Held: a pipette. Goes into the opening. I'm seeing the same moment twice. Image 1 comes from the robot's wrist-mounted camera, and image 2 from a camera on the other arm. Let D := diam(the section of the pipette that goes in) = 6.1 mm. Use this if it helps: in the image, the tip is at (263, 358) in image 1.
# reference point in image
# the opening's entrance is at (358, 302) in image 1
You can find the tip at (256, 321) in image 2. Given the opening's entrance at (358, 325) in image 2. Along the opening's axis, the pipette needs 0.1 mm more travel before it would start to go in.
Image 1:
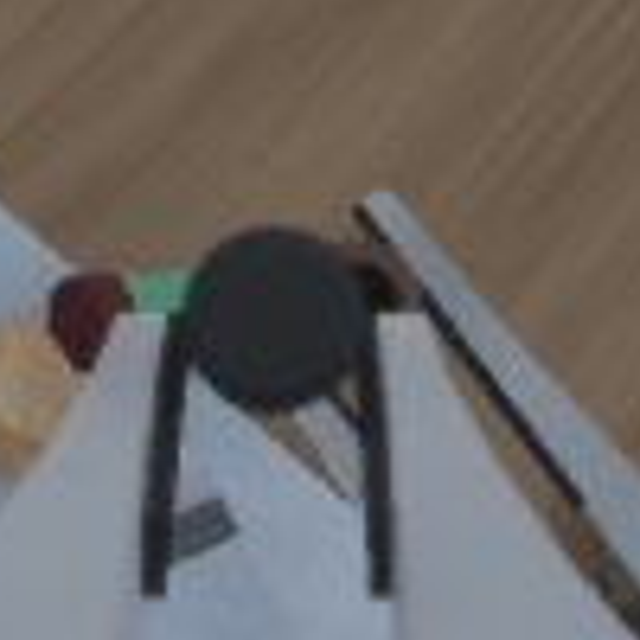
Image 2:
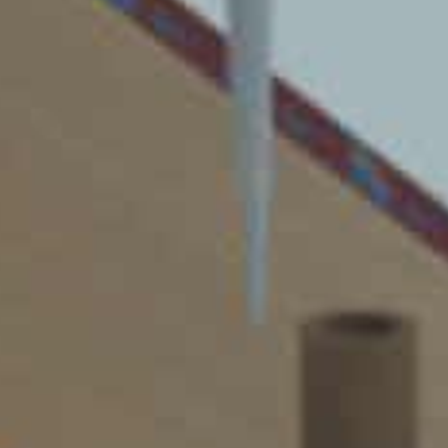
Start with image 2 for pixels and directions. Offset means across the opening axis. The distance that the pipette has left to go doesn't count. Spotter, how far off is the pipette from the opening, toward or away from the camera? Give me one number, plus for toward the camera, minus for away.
-1.3 mm
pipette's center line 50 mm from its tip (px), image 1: (267, 343)
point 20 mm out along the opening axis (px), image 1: (367, 292)
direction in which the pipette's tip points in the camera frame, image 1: [0.00, 0.07, 1.00]
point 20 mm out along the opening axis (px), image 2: (358, 109)
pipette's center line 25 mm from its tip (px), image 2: (250, 49)
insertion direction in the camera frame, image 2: [0.00, 0.95, 0.31]
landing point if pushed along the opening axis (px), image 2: (256, 322)
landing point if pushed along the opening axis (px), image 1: (263, 358)
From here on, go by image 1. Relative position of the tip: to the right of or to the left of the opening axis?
left
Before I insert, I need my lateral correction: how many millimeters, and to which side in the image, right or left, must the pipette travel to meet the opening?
8.2 mm, right
